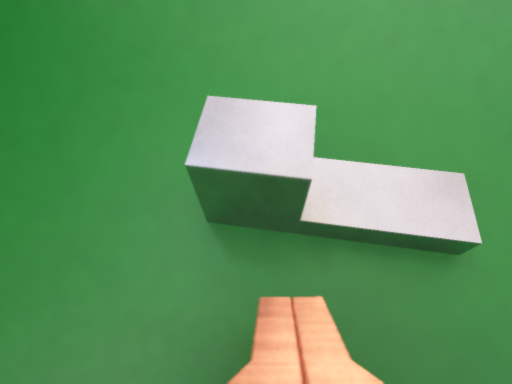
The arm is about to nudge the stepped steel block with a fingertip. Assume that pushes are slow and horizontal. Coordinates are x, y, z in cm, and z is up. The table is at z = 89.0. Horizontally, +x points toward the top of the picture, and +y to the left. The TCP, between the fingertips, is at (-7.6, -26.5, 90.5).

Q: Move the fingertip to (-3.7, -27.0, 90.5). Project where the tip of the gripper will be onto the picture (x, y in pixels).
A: (299, 201)

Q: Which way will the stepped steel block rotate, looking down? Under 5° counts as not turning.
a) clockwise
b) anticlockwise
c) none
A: c
